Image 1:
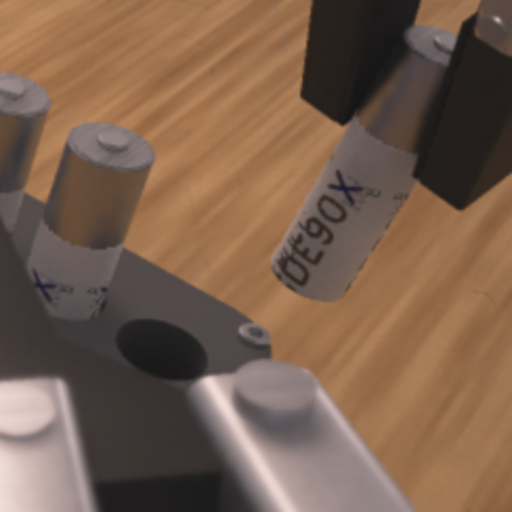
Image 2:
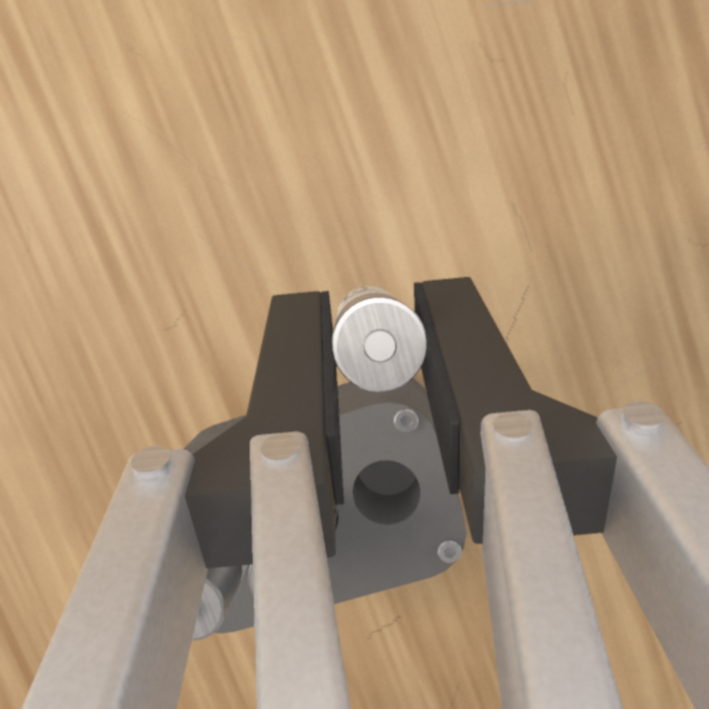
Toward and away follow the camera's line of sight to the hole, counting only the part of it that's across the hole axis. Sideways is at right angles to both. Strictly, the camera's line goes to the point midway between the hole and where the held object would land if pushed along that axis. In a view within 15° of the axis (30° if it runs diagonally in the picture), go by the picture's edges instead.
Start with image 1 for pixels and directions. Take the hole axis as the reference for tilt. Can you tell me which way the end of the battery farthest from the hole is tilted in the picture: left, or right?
Right
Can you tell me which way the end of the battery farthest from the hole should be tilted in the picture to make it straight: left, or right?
Left
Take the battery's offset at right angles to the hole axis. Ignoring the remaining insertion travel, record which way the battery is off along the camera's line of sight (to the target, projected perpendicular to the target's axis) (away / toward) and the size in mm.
Away, 36.8 mm
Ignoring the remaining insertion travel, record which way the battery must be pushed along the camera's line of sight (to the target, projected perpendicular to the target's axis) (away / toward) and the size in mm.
Toward, 36.8 mm
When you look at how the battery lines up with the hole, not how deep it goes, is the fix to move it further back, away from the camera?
No
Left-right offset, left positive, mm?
-17.2 mm
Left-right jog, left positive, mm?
17.2 mm
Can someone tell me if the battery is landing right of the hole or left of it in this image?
It's landing right of it.
